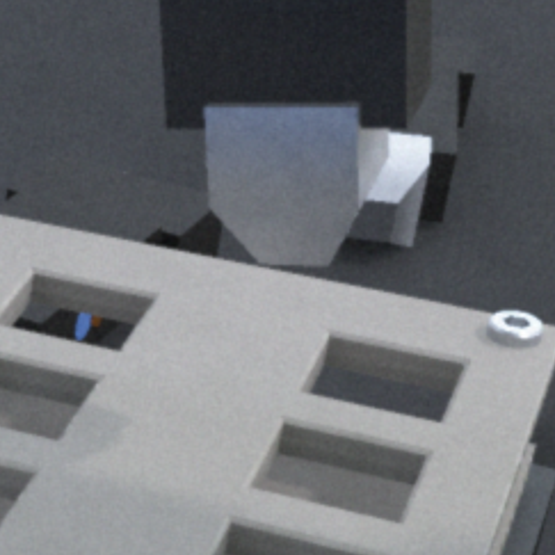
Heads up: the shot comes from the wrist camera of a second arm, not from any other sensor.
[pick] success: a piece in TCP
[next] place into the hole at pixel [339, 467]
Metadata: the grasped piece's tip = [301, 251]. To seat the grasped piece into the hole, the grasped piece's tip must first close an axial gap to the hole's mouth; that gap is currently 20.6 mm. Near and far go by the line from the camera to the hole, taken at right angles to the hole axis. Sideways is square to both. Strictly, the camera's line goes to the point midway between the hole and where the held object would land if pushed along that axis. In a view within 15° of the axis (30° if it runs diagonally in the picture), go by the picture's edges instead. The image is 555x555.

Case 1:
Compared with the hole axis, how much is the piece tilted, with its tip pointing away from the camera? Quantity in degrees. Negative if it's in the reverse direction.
-1
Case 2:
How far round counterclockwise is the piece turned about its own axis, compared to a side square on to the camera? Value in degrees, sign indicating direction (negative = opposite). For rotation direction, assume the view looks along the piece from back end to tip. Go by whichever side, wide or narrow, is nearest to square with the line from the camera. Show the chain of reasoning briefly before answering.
Across its tip, its midline runs from [268, 250] to [335, 252]
Square to the camera, that would run from [267, 254] to [336, 249]
So it's rolled about 13° clockwise
=> -13
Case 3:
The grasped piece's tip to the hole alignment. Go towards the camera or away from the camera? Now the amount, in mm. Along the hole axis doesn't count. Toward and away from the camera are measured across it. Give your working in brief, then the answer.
Tip at [301, 251], hole at [339, 467]
Gap along the axis ≈ 20.6 mm
Pushed straight in, it lands at [273, 407]
Its miss has a component of 48.8 px away from the camera
Scale that way ≈ 4.23 px/mm
Offset = 48.8 / 4.23 = 11.5 mm
=> 11.5 mm towards
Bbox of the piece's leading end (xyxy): [260, 238, 343, 266]
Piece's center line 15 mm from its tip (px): [298, 127]
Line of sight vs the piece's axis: 67°
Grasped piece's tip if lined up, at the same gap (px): [372, 307]
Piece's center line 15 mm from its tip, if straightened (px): [324, 129]
